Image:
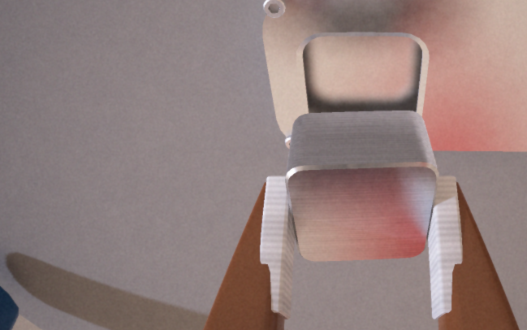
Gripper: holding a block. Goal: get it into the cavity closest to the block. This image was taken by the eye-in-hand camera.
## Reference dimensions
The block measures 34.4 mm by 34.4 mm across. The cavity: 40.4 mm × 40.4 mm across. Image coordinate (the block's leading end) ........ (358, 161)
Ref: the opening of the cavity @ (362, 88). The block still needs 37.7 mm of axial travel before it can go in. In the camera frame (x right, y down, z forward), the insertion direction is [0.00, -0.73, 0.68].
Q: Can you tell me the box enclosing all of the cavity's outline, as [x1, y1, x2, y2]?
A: [300, 38, 425, 131]
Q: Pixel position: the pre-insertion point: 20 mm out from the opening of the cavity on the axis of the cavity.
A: (362, 125)
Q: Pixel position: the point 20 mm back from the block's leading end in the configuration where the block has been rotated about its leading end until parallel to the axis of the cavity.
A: (358, 220)
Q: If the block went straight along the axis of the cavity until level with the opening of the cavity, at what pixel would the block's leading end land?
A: (359, 83)
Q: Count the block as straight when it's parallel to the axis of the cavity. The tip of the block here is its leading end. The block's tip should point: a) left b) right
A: b
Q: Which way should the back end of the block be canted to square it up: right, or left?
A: It should be canted left.
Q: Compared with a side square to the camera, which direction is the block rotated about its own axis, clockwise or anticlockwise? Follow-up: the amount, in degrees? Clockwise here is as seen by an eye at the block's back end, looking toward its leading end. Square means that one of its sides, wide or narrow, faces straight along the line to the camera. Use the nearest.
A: Clockwise, 2 degrees
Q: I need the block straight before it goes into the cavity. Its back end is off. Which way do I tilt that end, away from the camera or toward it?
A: Away from the camera.
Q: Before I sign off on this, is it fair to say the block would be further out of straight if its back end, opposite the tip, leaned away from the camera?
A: No
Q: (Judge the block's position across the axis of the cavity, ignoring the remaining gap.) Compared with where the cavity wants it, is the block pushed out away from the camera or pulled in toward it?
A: Pulled in
